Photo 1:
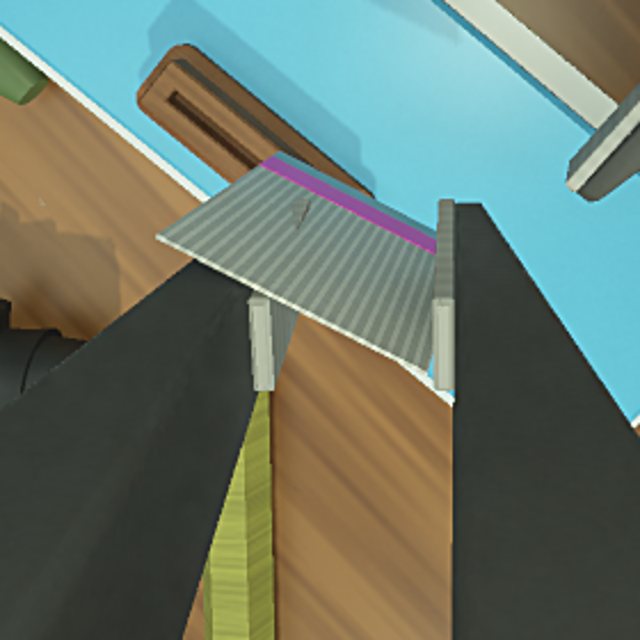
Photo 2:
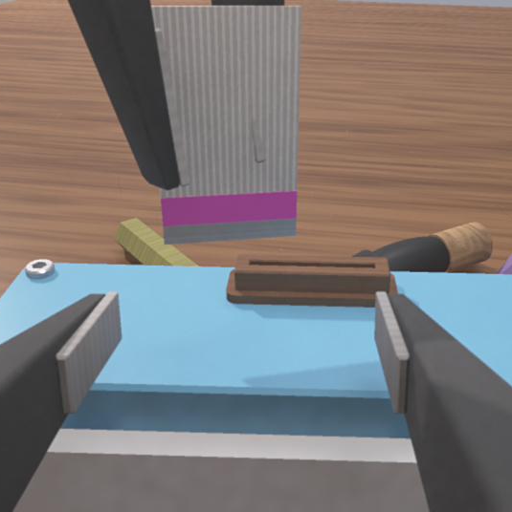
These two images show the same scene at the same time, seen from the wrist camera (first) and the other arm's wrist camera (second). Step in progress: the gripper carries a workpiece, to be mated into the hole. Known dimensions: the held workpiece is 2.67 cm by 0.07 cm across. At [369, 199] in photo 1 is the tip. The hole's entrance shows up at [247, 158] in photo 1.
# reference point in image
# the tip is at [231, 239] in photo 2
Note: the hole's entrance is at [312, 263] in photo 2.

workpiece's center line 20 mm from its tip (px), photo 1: [342, 236]
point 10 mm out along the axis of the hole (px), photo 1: [228, 170]
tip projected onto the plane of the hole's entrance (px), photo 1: [379, 184]
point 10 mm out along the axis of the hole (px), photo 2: [313, 223]

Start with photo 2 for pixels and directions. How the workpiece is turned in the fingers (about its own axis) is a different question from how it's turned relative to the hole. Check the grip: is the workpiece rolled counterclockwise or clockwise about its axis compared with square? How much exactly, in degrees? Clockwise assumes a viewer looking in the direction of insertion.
27° clockwise
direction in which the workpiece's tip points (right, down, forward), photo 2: [-0.02, 0.89, 0.46]
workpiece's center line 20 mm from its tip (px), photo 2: [228, 144]
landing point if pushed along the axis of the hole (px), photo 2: [233, 283]

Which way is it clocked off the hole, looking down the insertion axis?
Counterclockwise

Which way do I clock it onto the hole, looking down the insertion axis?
Clockwise

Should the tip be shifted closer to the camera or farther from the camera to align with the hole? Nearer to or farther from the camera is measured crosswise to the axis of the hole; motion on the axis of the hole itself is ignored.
farther

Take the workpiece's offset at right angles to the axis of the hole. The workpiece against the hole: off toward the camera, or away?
toward the camera
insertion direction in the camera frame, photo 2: [-0.02, 0.88, 0.48]

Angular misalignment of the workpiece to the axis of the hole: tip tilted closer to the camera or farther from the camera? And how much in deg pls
2° closer

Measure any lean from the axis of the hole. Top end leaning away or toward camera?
away
